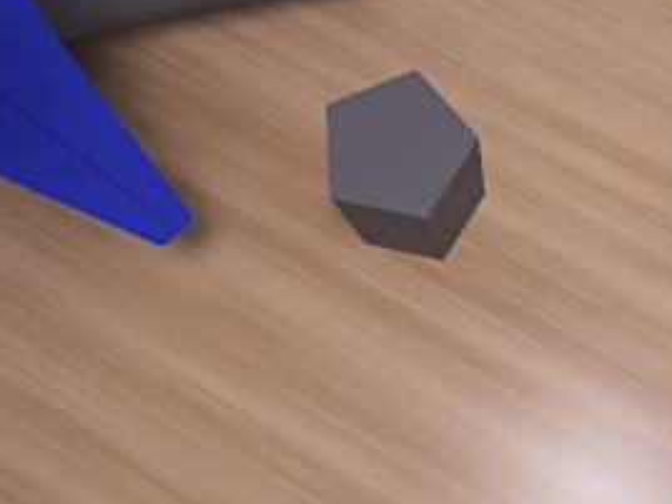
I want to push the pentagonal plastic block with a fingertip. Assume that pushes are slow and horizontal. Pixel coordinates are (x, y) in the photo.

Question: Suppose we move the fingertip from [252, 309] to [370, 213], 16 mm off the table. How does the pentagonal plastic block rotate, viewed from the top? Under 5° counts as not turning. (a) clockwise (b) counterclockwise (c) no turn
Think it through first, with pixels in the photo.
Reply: In the photo, it goes mostly right.
The center of mass is at [408, 175]. Projected to the push's height, it's at [410, 181].
The push's line passes through the center of mass.
Pushing right, through the center of mass, slides it with almost no turn.
Answer: c
